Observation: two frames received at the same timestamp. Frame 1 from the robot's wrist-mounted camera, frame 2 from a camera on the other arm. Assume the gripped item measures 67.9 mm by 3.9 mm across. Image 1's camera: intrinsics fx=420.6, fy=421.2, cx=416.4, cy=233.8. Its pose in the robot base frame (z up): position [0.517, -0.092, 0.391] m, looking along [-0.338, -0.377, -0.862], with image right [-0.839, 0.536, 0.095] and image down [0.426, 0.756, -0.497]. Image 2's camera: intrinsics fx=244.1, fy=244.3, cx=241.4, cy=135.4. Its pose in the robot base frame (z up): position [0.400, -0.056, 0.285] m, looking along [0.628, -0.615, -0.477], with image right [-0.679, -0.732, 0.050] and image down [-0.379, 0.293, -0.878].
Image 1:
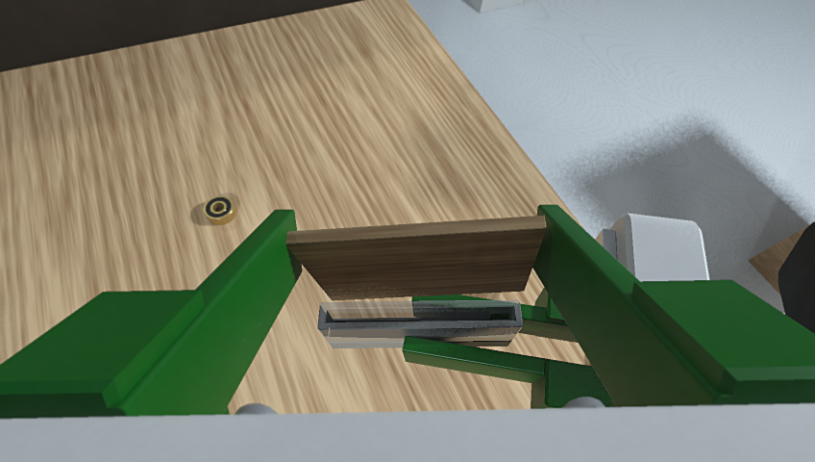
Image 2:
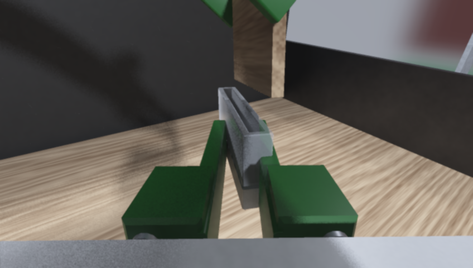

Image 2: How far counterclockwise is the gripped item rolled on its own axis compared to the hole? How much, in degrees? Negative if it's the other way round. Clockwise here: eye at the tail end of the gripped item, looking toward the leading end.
0
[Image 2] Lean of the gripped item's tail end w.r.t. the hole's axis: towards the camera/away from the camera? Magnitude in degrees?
away, 5°
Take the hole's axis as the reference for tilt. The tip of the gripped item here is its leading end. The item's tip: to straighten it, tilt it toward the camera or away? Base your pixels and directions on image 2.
Away, by 5°.
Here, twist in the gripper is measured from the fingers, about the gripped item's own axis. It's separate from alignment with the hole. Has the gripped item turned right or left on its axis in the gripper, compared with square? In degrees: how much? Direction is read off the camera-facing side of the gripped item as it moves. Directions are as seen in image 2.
0°
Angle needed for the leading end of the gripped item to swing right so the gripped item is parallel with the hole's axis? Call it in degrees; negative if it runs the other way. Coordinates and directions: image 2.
-1
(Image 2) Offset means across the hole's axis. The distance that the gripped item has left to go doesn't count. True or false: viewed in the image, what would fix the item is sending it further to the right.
False
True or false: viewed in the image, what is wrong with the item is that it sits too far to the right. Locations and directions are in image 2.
True
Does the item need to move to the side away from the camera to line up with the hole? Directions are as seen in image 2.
Yes
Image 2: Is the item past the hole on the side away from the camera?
No
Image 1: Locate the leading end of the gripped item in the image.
(426, 291)
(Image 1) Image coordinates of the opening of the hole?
(419, 314)
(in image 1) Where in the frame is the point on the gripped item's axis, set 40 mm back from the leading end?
(414, 239)
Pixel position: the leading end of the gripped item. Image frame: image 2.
(251, 85)
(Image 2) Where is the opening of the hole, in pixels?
(237, 103)
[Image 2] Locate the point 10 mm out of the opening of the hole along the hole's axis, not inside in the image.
(237, 81)
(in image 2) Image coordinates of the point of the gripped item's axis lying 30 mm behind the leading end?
(251, 10)
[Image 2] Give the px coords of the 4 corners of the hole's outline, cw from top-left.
(223, 88), (231, 88), (263, 130), (249, 131)
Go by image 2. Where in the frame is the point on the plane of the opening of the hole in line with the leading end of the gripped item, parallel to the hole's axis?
(251, 104)
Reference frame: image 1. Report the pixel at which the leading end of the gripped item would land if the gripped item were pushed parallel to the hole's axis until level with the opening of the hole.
(425, 299)
